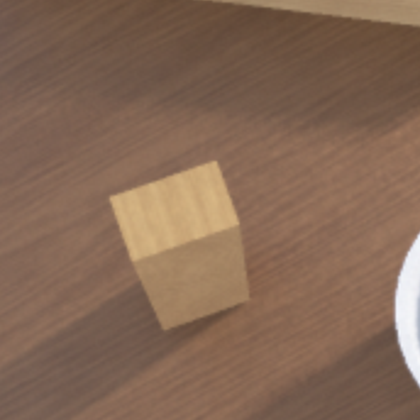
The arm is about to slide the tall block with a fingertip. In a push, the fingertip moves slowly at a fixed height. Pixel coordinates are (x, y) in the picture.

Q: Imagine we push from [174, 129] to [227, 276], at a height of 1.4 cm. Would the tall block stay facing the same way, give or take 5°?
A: No
